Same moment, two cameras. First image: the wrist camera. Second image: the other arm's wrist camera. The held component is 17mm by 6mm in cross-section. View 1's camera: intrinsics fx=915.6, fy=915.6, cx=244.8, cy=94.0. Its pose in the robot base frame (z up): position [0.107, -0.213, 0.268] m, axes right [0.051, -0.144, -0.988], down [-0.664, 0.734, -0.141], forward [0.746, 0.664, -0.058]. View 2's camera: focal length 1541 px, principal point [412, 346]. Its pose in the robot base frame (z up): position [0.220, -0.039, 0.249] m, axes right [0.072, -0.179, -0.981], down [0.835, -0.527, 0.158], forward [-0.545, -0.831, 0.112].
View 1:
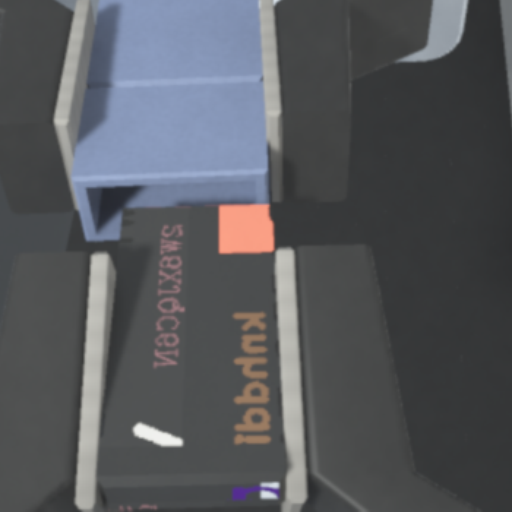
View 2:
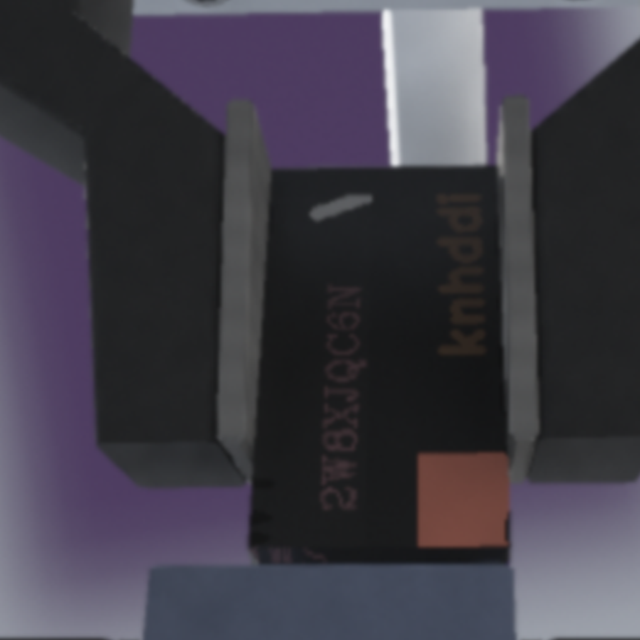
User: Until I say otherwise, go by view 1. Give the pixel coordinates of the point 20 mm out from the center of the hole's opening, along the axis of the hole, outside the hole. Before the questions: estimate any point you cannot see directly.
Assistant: [166, 358]
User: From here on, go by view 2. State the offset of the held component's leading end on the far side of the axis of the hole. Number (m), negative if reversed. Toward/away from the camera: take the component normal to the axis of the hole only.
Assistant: 0.000
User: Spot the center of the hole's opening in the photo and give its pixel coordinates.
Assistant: [335, 599]
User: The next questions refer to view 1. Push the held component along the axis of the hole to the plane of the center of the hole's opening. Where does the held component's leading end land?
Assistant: [198, 208]
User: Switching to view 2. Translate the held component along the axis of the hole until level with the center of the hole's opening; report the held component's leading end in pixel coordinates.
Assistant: [380, 598]
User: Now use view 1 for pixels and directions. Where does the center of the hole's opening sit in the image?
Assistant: [173, 208]
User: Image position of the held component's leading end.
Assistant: [198, 218]
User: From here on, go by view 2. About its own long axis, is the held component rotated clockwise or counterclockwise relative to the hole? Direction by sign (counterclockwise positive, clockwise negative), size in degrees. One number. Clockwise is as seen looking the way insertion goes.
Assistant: -1.3
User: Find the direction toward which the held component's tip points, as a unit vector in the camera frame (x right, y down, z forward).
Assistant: [0.00, 0.84, -0.54]
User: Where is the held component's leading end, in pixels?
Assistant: [380, 576]
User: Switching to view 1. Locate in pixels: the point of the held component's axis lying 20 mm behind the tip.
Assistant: [195, 372]
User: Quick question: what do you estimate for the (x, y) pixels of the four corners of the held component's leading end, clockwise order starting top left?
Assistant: [129, 207], [265, 204], [264, 229], [133, 232]
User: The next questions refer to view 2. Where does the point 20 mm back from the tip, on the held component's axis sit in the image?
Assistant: [383, 321]
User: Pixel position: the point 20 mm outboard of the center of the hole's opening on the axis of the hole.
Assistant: [343, 340]
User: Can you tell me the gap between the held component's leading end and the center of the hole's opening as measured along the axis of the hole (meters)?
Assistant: 0.002
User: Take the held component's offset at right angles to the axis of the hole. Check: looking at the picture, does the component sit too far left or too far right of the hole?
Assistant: Too far right
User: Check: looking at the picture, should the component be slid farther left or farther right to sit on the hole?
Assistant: Farther left
